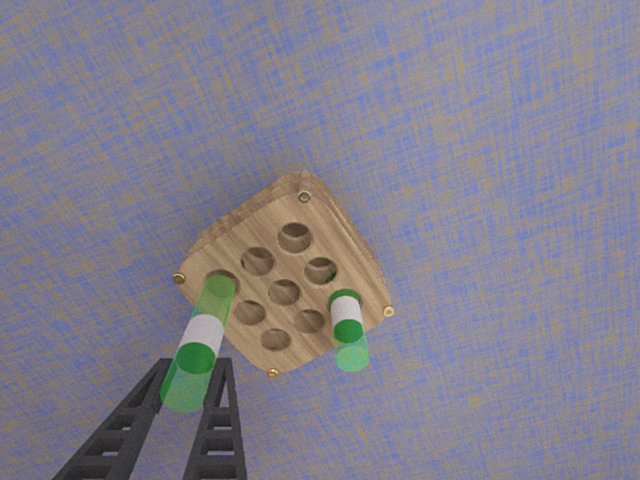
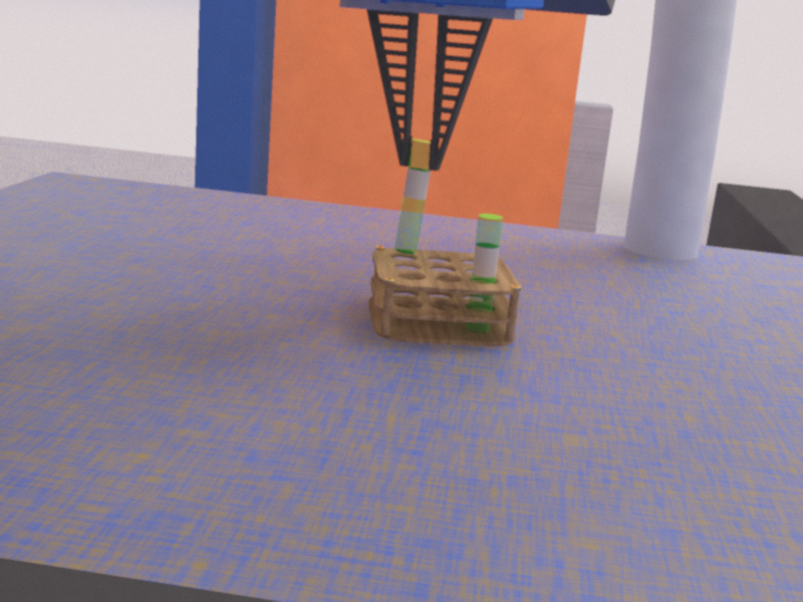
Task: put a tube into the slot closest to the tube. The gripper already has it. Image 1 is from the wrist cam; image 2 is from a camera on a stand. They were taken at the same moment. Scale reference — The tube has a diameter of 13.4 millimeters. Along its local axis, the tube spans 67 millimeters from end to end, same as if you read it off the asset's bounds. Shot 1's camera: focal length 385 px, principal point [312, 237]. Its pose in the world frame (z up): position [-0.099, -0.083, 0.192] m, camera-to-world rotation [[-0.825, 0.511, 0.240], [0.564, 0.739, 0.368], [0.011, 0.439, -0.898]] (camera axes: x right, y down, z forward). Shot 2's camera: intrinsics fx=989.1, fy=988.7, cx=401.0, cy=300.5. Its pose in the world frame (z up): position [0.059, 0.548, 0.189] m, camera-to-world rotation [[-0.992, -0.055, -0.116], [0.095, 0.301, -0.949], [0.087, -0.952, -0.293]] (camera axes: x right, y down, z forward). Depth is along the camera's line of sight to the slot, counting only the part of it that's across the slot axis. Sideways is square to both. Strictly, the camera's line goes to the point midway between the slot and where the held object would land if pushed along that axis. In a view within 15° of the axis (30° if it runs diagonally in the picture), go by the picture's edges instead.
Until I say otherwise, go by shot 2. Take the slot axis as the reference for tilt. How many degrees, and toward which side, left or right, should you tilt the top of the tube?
4 degrees, left

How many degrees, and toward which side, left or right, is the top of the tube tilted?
4 degrees, right

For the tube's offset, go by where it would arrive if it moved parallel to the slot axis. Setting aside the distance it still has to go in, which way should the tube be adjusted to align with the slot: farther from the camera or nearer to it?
Nearer

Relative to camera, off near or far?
Far

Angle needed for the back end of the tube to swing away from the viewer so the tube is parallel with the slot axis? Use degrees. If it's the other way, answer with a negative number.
-3

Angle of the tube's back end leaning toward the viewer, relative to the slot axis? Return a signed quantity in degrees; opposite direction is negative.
-3
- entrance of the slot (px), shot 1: [221, 285]
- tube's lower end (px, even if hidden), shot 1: [220, 286]
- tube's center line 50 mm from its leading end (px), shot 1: [195, 358]
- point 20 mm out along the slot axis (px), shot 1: [212, 311]
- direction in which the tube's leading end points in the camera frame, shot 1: [-0.06, -0.36, 0.93]
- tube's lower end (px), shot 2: [405, 251]
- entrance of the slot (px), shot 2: [403, 256]
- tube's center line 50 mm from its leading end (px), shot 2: [419, 169]
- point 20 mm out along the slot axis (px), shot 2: [406, 224]
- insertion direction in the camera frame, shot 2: [-0.09, 0.95, 0.29]
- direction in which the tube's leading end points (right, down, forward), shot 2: [-0.17, 0.96, 0.24]
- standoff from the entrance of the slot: 3 mm
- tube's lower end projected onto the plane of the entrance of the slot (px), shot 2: [404, 256]
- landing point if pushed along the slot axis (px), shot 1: [221, 283]
